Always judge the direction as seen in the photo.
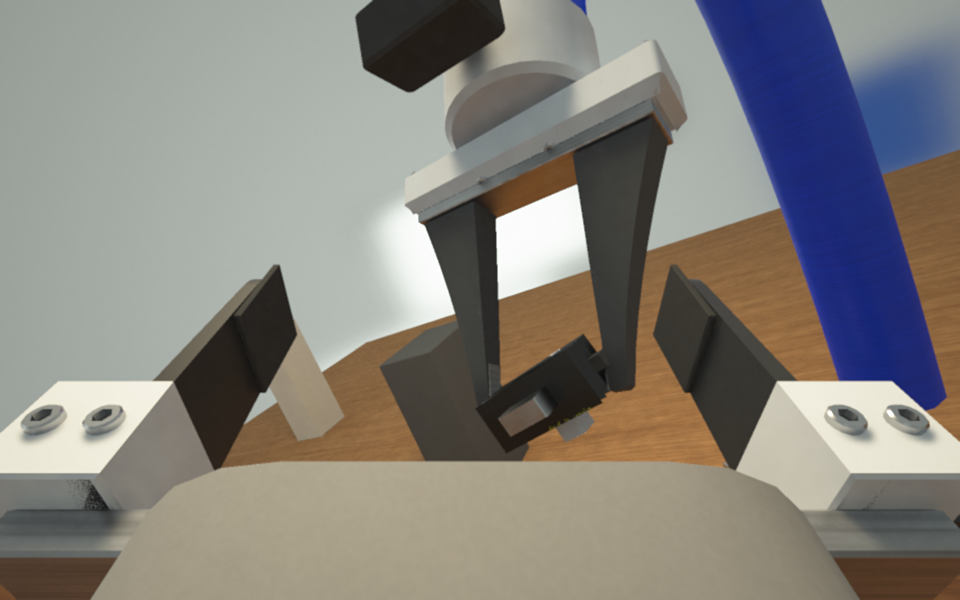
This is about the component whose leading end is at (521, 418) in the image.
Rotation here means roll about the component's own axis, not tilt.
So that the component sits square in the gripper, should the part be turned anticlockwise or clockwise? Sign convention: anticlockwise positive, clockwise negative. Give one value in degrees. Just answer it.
-19
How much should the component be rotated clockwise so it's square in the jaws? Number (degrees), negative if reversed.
19
